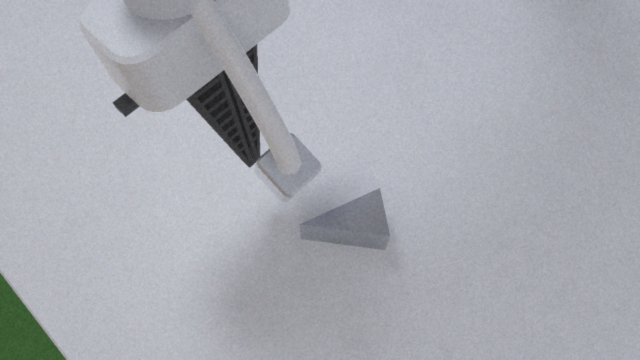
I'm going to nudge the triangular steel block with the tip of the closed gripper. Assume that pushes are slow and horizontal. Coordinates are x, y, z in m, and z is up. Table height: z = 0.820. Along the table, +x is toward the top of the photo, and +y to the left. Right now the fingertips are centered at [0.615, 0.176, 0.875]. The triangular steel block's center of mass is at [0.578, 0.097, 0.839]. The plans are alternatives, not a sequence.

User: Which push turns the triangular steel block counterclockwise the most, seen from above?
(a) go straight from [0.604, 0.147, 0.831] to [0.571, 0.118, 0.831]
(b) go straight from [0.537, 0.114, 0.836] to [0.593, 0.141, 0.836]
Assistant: (a)

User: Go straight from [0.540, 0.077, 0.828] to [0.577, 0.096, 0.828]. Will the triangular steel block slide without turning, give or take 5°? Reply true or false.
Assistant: false

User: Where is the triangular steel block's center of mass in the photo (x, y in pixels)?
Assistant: [355, 223]

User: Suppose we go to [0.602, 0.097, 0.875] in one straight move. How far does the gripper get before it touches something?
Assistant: All the way

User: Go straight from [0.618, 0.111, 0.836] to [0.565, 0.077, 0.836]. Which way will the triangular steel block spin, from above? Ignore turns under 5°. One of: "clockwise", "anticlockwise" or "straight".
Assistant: clockwise

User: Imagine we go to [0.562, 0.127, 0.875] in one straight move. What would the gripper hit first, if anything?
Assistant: Nothing
